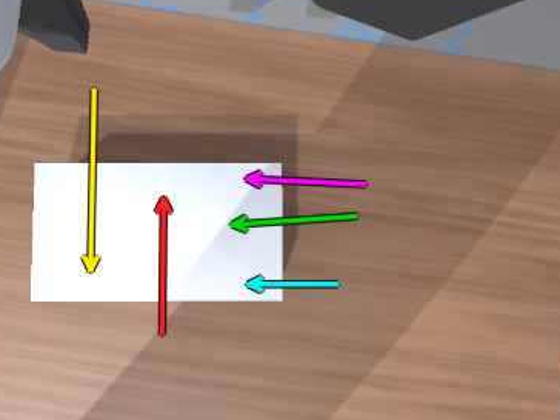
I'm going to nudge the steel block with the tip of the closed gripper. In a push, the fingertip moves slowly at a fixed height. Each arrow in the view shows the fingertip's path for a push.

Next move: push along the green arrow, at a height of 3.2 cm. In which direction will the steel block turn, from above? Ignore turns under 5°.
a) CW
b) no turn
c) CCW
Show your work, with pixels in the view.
The push goes from (356, 216) to (232, 224).
In the view, it goes mostly left.
The center of mass is at (165, 231). Projected to the push's height, it's at (159, 231).
The push's line passes through the center of mass.
Pushing left, through the center of mass, slides it with almost no turn.
Answer: b
